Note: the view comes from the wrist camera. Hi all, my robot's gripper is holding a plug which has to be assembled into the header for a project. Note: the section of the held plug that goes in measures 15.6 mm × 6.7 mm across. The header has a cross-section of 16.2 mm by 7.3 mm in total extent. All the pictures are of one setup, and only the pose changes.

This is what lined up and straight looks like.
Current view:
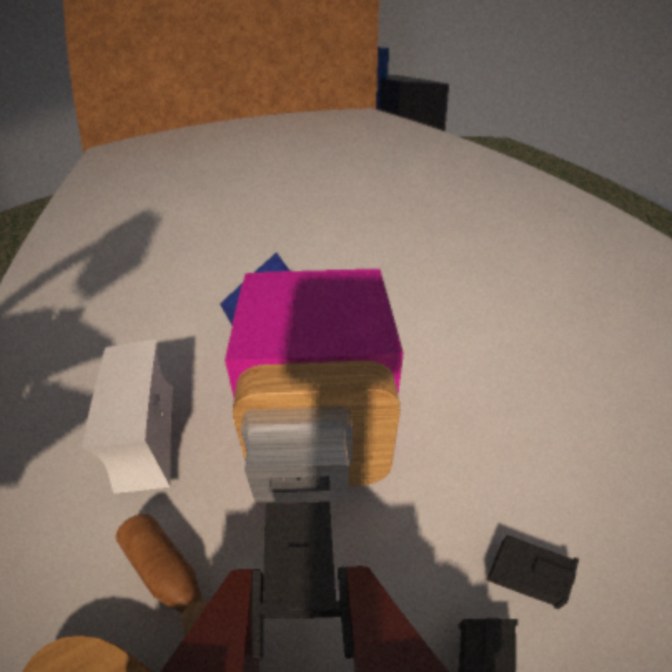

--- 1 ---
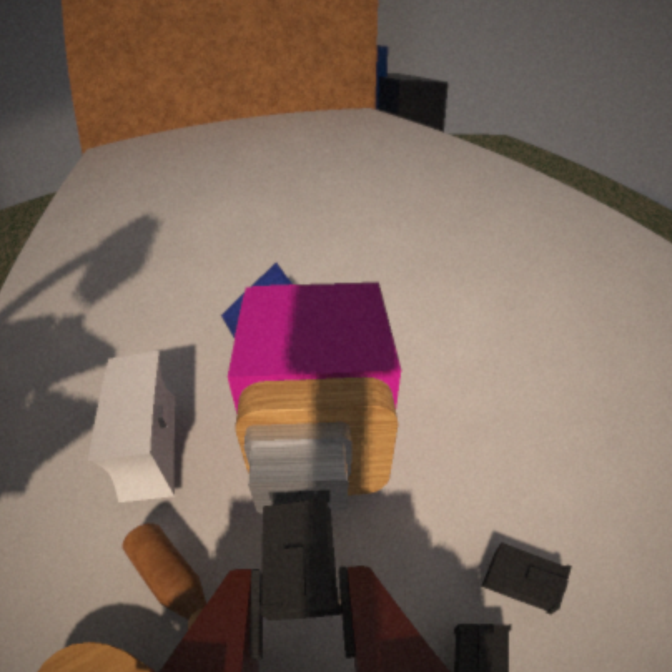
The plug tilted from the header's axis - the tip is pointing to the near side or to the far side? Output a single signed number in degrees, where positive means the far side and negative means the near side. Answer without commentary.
-2
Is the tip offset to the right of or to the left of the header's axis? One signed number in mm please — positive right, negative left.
-0.7
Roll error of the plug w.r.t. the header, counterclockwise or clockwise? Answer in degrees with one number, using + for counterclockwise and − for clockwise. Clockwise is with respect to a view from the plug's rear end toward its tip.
12
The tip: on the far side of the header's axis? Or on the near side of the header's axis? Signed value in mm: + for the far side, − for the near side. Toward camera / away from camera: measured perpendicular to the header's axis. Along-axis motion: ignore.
-6.6

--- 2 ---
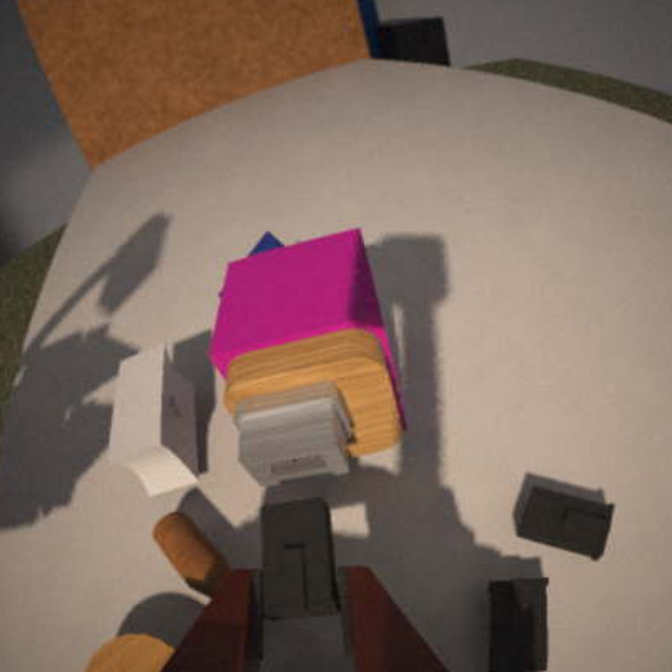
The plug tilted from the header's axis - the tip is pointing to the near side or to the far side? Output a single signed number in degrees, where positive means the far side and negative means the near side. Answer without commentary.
0
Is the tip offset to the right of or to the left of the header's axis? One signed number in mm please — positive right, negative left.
-0.1
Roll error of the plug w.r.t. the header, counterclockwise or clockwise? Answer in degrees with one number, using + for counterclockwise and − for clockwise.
0
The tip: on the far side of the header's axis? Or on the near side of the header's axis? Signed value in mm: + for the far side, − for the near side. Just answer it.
0.0

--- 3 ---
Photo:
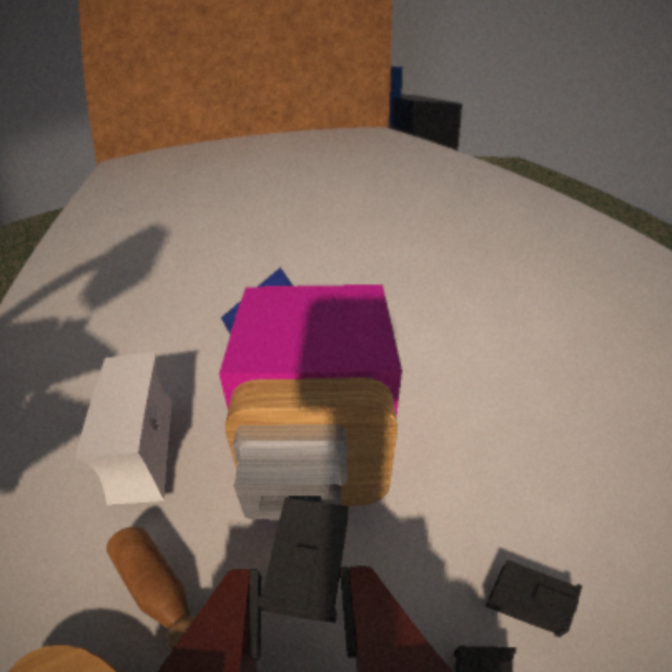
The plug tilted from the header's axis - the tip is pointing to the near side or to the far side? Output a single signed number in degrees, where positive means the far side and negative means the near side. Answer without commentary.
-7
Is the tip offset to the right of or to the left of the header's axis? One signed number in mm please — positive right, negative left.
6.9
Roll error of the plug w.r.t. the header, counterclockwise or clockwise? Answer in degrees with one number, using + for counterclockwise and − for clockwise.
0
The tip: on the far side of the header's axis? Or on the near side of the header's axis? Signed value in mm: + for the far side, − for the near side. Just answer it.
-1.5

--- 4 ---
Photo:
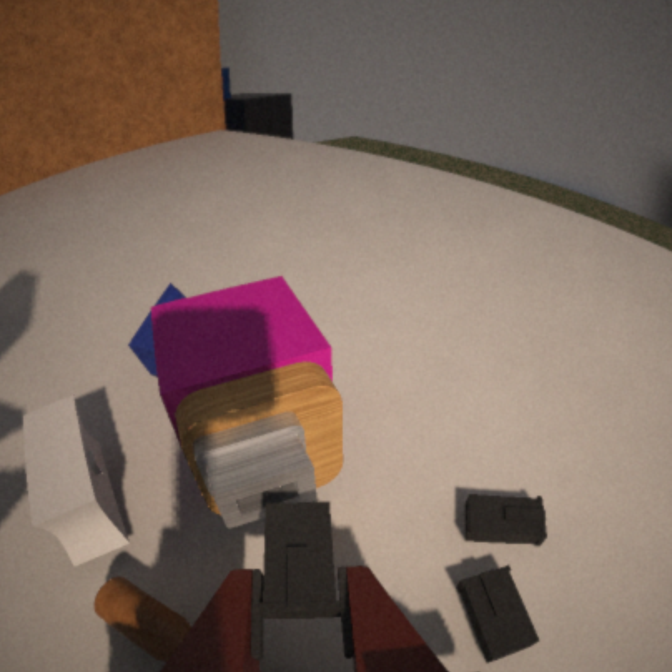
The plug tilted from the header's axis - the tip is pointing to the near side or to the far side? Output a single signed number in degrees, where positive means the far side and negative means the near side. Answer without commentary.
0
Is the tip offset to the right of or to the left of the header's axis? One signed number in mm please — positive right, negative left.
6.1
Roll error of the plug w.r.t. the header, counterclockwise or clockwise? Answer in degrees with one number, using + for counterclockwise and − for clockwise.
0
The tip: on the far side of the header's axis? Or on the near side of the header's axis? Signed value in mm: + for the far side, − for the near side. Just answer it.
0.7

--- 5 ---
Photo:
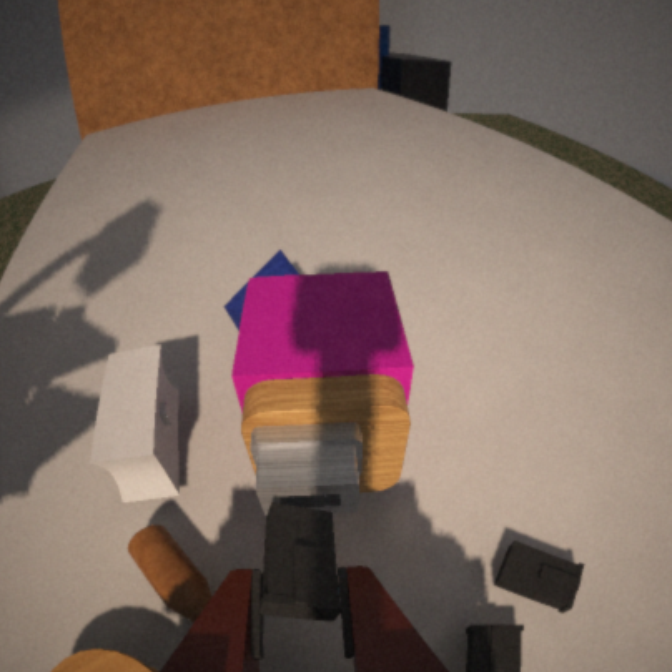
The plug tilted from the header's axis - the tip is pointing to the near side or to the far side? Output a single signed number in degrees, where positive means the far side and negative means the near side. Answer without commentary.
12
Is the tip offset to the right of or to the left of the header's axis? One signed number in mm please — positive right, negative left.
-2.8
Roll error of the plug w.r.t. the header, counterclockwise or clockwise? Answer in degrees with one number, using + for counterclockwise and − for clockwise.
-20
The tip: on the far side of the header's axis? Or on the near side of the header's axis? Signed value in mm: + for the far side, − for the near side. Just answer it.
-0.7

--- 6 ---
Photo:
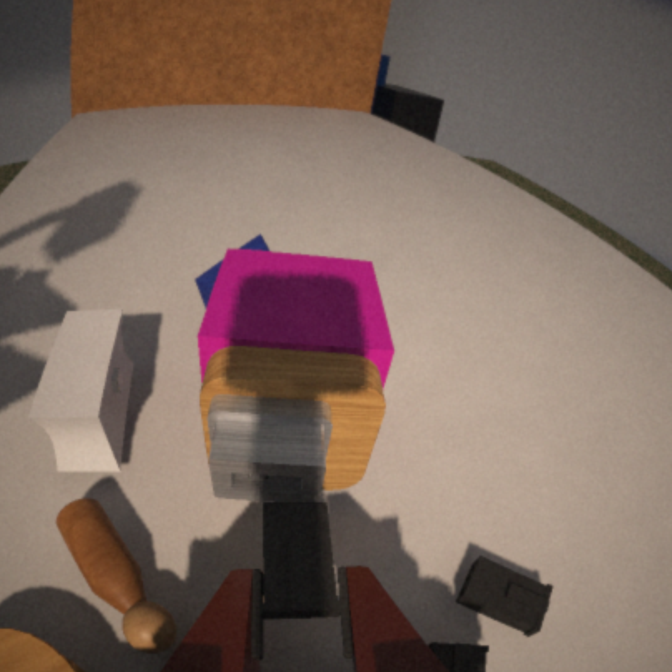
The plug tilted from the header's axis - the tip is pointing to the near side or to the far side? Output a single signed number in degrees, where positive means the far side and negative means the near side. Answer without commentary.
0
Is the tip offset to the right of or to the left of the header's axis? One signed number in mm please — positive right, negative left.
6.7
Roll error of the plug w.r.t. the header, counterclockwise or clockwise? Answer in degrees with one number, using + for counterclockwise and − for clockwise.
2
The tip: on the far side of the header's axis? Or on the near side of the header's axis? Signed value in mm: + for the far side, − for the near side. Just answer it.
10.4

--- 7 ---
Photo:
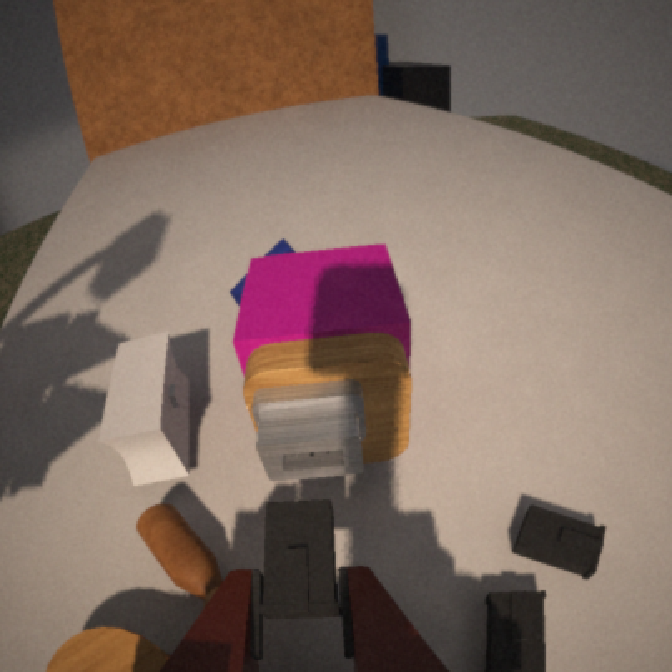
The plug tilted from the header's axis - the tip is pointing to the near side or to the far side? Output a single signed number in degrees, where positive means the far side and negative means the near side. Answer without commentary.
-4
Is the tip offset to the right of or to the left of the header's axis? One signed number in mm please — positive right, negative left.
-3.1
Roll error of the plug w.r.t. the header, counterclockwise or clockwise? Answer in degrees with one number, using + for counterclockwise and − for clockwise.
1
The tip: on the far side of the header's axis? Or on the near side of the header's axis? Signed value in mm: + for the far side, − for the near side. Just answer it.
3.4
